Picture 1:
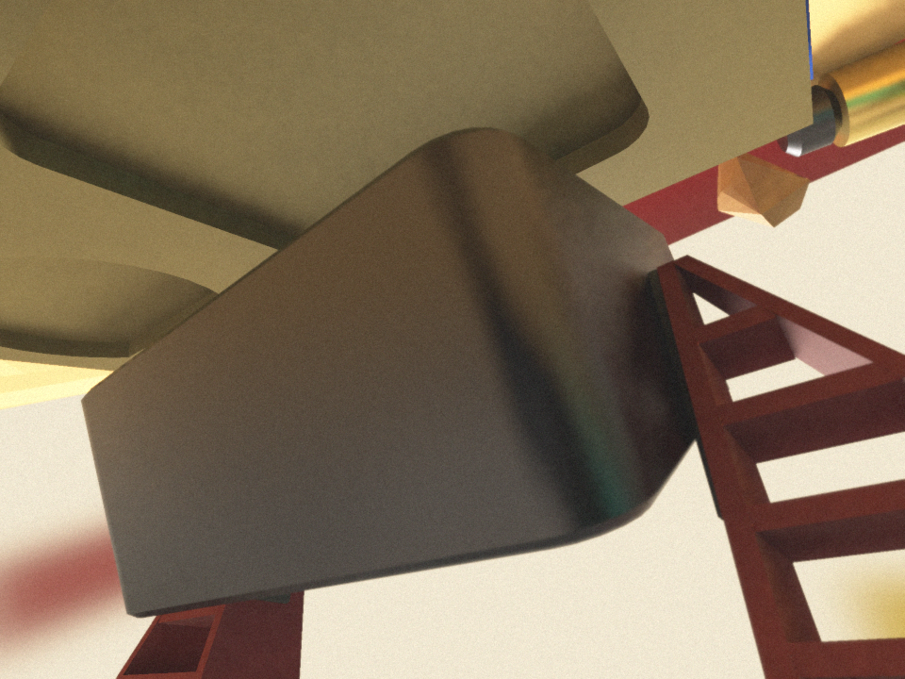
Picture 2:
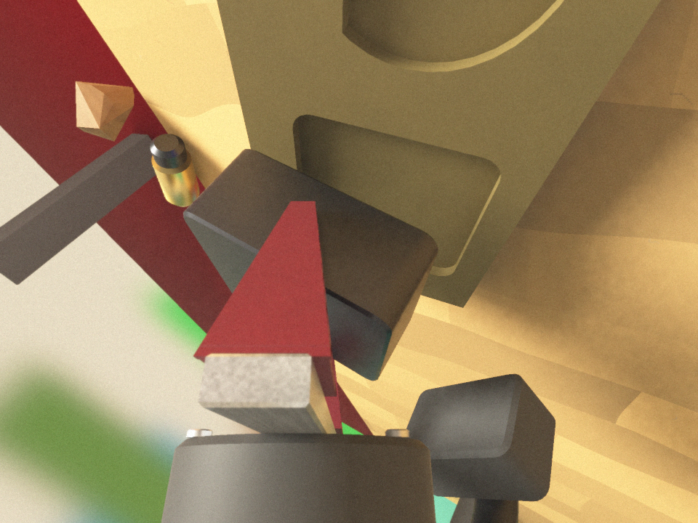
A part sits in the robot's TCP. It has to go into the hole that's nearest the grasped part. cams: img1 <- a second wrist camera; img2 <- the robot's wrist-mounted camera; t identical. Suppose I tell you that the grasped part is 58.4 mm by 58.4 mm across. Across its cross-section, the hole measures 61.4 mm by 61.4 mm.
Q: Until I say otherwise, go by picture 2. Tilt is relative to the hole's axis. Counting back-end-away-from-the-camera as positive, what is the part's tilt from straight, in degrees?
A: 7 degrees

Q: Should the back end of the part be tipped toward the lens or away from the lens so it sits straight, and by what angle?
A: Toward the lens, 7°

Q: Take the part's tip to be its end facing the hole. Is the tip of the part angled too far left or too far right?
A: Too far right

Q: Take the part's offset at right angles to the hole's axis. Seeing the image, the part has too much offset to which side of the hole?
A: The left
